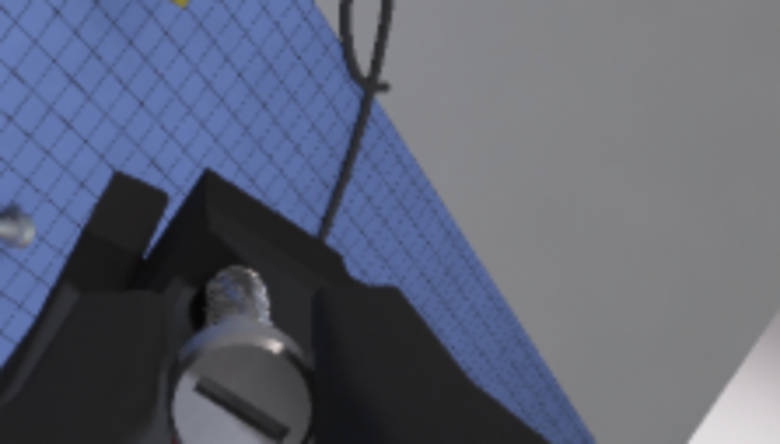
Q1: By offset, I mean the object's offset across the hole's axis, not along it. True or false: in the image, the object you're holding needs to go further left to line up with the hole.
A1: True
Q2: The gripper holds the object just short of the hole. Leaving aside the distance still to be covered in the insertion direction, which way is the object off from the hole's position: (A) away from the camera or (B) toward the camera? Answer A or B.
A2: B
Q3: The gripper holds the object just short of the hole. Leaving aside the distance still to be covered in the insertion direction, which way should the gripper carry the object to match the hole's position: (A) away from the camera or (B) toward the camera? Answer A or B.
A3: A
